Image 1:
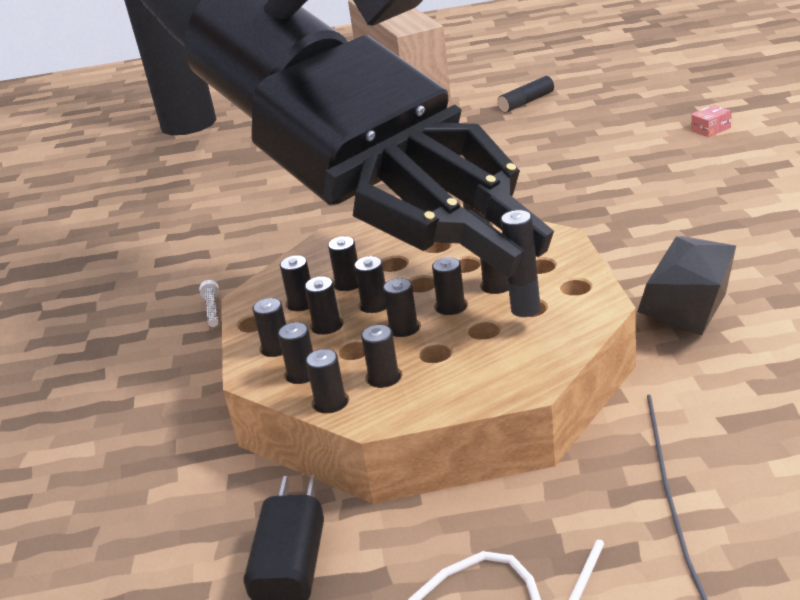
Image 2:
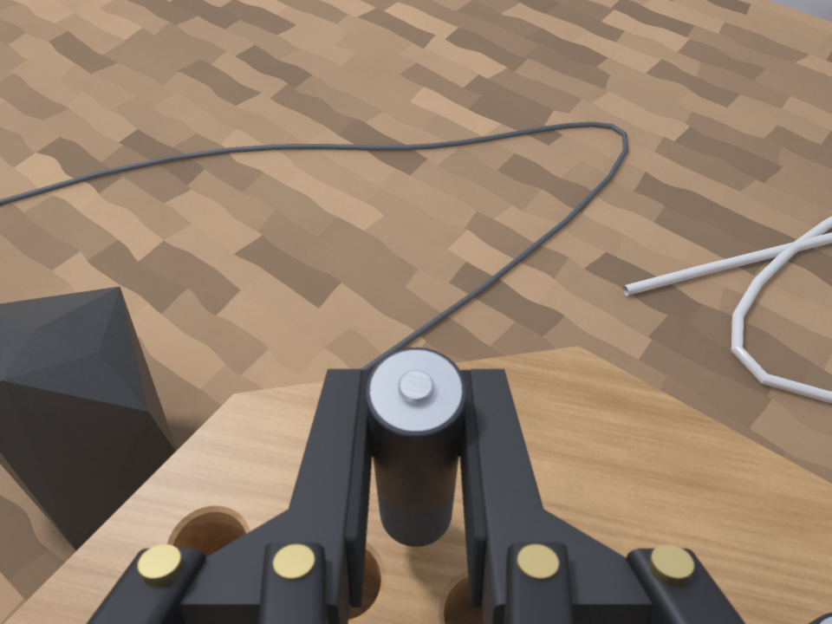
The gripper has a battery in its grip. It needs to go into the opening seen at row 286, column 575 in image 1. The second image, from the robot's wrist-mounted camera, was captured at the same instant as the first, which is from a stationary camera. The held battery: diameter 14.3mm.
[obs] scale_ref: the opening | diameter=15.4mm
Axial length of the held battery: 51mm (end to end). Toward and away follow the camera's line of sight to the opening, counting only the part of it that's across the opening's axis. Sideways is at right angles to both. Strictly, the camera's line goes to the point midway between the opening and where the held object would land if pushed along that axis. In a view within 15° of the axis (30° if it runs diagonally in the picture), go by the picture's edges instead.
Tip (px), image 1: (525, 309)
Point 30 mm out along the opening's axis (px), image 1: (573, 235)
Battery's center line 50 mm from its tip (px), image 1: (516, 217)
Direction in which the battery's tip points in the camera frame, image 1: [0.15, 0.85, 0.51]
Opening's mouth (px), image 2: (208, 546)
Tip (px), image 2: (416, 511)
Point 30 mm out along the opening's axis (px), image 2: (169, 487)
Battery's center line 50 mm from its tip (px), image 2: (415, 389)
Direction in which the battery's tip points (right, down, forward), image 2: [0.00, 0.57, 0.82]
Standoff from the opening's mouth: 0.0104 m
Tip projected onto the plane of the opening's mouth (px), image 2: (416, 530)
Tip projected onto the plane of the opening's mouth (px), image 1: (527, 327)
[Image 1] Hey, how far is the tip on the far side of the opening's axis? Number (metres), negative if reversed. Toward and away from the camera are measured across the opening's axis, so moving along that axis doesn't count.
-0.0348
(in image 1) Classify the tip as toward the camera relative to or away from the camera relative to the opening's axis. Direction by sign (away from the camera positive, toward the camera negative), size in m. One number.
-0.0348
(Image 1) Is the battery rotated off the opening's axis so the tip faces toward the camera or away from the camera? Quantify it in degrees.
Toward, 1°
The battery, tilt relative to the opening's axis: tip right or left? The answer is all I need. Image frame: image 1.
Right
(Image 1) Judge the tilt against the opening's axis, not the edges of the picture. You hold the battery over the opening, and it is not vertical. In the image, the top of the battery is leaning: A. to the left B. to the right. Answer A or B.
A
